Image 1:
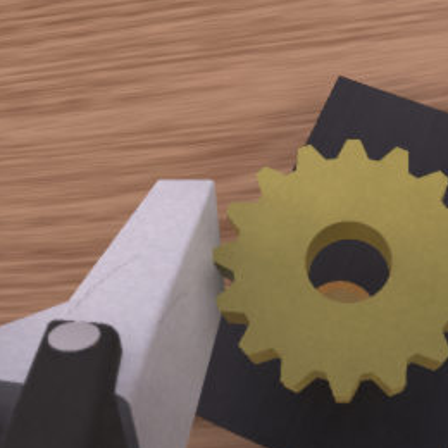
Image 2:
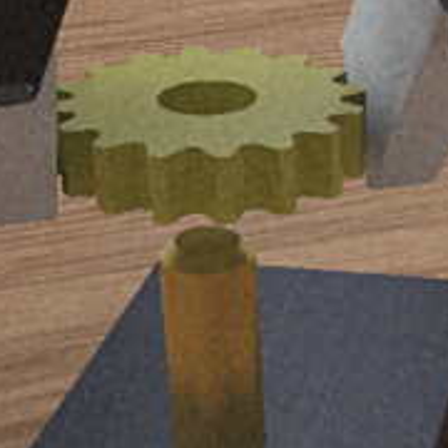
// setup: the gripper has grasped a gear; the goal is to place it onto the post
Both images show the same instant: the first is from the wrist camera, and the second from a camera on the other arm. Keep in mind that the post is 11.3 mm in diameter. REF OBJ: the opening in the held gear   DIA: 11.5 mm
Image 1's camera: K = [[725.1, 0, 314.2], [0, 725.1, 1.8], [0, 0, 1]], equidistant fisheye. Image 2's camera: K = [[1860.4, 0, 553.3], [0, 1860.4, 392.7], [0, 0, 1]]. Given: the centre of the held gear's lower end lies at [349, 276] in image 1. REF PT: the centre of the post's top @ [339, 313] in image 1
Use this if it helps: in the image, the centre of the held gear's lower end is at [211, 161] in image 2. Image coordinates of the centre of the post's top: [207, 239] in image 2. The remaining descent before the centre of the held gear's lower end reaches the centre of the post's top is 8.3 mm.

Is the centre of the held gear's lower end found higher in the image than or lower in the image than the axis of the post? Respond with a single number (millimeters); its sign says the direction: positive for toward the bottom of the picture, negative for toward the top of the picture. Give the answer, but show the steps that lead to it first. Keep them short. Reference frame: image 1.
Leading end at [349, 276], post at [339, 313]
Gap along the axis ≈ 8.3 mm
Pushed straight on, it lands at [349, 290]
Its miss has a component of 22.4 px toward the top of the picture
Scale that way ≈ 6.28 px/mm
Offset = 22.4 / 6.28 = 3.6 mm
Answer: -3.6
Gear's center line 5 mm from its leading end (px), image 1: [348, 267]
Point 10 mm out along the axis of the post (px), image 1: [338, 298]
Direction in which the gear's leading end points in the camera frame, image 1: [0.05, 0.60, 0.80]
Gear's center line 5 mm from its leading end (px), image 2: [209, 121]
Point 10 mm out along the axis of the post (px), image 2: [201, 160]
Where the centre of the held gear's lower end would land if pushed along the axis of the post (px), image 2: [215, 226]
